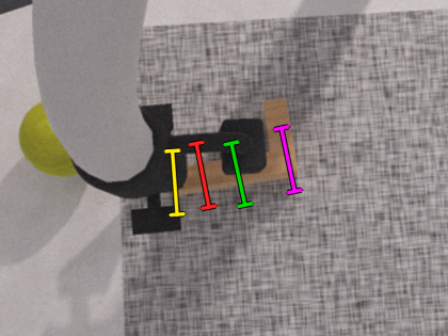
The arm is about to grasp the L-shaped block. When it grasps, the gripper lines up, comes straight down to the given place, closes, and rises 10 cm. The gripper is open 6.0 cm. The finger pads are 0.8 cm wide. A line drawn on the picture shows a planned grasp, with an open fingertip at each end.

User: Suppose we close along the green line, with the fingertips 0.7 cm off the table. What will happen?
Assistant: It's held firmly, and lifts cleanly.
